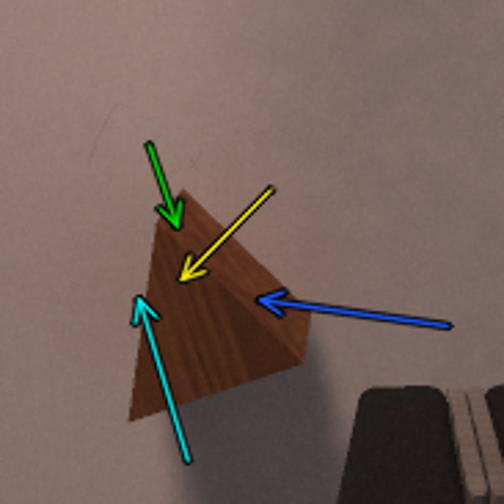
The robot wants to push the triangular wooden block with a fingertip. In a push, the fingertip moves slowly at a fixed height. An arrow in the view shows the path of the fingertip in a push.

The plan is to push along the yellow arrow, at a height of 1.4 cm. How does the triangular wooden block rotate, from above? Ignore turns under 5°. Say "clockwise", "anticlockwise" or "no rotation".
anticlockwise
